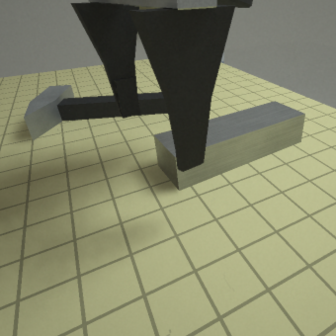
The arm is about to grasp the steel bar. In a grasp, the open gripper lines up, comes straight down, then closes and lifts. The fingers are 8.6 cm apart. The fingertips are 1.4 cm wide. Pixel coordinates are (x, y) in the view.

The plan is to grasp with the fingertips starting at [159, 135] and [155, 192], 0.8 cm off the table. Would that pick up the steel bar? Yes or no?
No
